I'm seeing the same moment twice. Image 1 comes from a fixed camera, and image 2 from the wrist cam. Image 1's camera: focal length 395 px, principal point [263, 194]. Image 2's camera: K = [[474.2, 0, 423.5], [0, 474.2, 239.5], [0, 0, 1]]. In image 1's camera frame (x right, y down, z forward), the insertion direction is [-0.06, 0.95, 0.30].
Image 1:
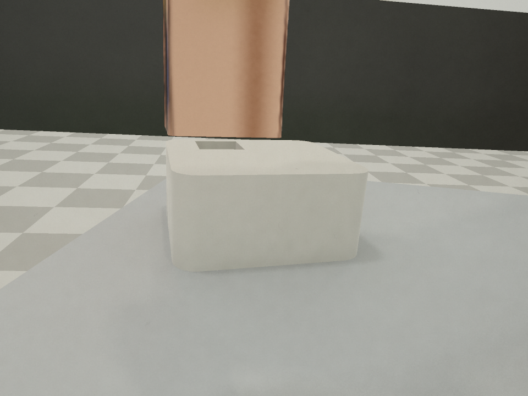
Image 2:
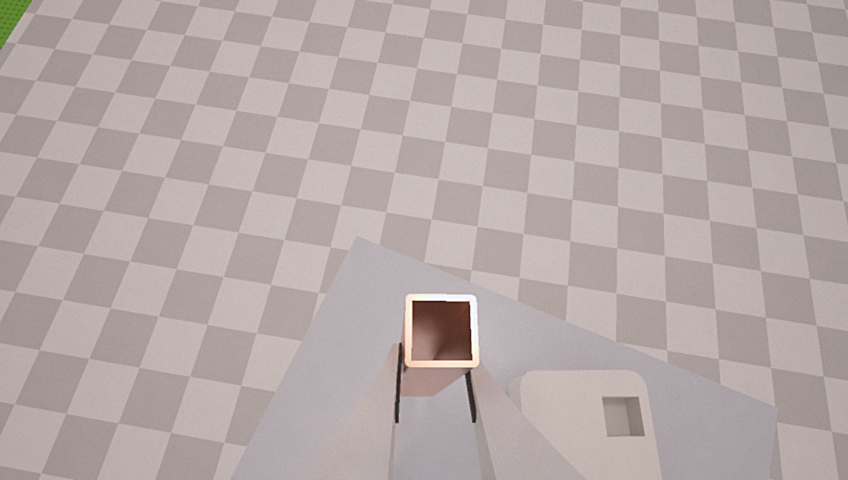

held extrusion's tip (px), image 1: [218, 130]
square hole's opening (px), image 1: [218, 145]
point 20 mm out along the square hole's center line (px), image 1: [219, 104]
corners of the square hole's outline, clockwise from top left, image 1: [194, 140], [235, 141], [244, 149], [199, 149]
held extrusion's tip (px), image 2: [416, 377]
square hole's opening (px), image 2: [623, 416]
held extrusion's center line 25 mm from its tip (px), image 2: [418, 372]
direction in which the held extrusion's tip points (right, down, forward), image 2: [-0.07, 0.37, 0.93]
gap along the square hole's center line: 25 mm
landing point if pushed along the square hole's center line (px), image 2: [416, 381]
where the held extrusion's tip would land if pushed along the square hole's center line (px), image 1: [215, 249]
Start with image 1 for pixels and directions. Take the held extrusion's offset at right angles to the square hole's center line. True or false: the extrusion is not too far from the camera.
True
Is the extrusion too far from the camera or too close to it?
Too close to the camera, by 121 mm.
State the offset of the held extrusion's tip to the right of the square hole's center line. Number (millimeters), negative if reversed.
0
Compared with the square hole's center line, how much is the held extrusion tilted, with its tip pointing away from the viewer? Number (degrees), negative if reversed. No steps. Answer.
-3
